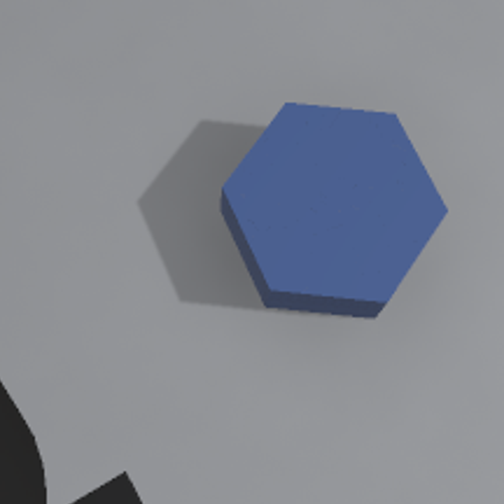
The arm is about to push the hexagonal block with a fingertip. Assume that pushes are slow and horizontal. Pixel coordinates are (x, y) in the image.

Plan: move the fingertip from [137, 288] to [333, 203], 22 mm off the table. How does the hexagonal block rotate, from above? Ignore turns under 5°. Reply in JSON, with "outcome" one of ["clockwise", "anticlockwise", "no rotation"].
{"outcome": "no rotation"}
